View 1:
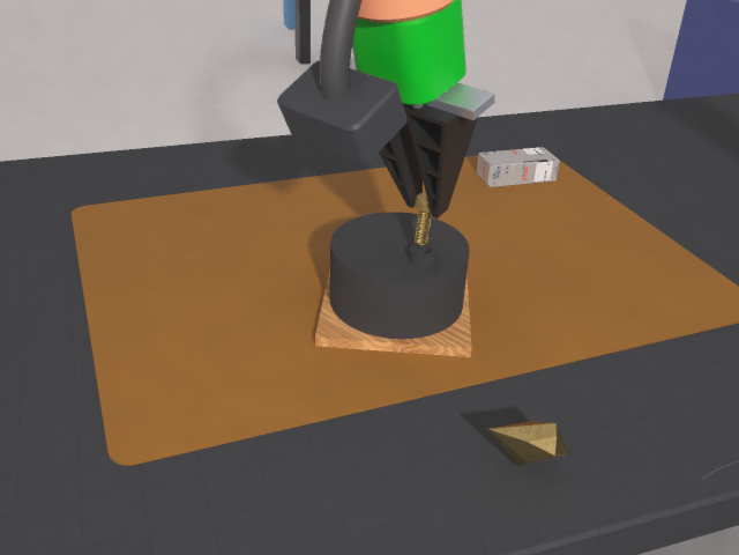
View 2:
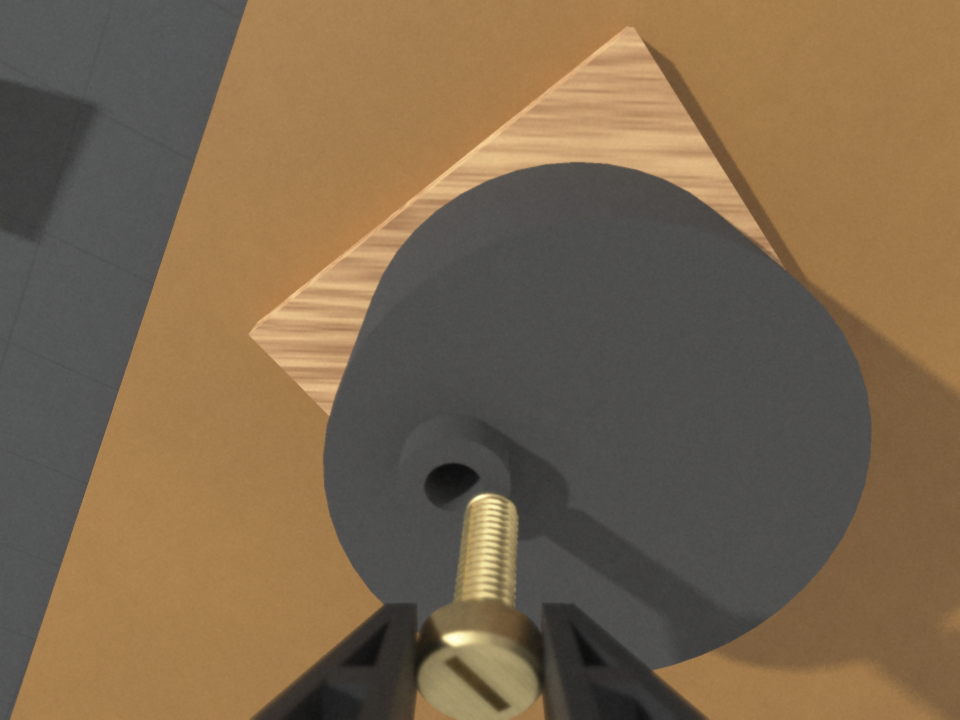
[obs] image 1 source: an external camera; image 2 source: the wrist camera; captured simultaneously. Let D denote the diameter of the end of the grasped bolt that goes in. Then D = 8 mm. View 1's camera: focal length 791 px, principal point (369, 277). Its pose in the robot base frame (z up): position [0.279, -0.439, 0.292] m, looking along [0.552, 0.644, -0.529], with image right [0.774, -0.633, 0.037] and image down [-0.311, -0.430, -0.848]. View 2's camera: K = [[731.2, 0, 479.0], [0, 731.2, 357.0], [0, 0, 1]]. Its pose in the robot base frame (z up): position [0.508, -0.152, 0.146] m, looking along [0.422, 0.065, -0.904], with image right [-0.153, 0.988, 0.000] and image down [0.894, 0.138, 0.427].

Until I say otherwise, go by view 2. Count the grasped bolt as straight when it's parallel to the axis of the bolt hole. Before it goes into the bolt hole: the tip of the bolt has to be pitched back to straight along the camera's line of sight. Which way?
Away from the lens
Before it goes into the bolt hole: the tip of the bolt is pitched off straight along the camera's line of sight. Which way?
Toward the lens
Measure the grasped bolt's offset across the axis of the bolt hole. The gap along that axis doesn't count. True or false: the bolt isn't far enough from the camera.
False
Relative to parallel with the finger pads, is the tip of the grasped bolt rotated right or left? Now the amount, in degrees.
Right, 4°
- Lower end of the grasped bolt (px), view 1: (420, 241)
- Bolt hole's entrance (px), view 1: (424, 249)
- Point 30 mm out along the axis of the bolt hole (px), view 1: (427, 204)
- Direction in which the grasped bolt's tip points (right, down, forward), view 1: [-0.12, 0.84, 0.53]
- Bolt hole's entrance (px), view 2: (453, 487)
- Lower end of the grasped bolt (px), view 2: (491, 512)
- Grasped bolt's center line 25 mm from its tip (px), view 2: (480, 650)
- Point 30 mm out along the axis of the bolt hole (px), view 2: (444, 643)
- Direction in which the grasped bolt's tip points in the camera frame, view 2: [0.07, -0.47, 0.88]
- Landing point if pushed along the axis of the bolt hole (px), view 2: (491, 505)
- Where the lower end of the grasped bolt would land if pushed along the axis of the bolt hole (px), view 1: (420, 244)
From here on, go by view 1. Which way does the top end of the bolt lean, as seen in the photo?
Right
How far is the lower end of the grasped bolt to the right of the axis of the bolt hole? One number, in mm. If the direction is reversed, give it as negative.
-2.6
